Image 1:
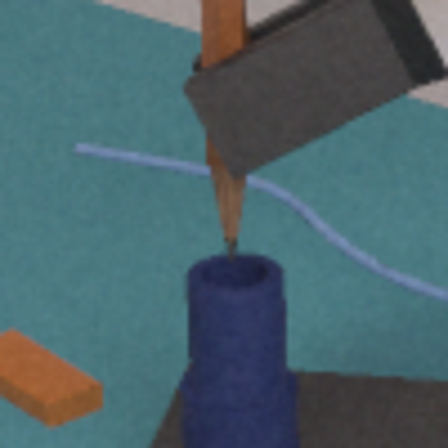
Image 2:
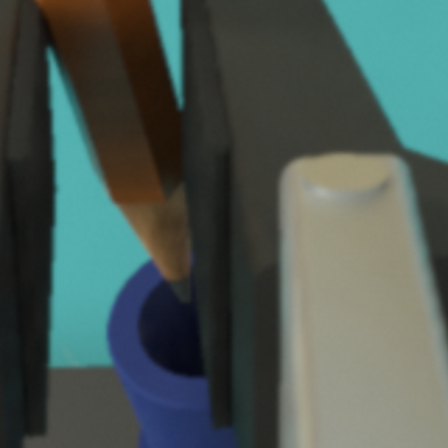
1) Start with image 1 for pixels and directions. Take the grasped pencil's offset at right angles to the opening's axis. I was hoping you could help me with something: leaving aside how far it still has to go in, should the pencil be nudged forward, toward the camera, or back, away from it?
back
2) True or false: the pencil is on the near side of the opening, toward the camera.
True
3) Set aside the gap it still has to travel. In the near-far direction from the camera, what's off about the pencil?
It's too near the camera.
